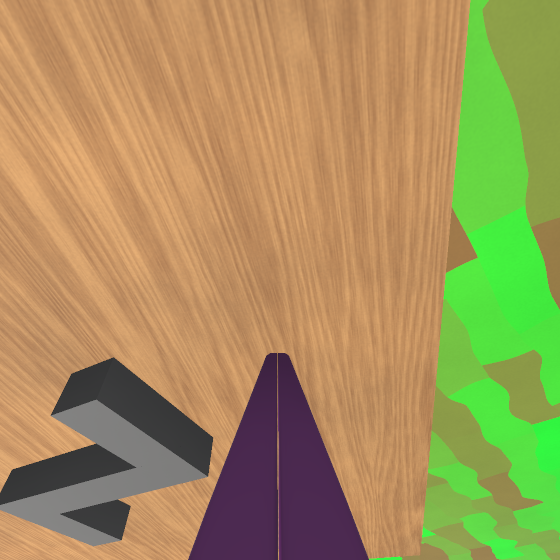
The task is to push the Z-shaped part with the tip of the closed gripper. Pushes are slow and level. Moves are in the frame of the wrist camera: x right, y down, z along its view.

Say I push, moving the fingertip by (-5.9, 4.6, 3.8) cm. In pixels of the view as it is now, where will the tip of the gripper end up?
(143, 444)

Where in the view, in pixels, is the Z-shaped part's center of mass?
(101, 472)

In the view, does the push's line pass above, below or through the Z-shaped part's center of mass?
Through it

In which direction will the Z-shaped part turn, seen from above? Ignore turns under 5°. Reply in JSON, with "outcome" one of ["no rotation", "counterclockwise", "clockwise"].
{"outcome": "no rotation"}

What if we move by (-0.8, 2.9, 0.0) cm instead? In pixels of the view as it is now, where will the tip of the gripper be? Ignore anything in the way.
(253, 442)
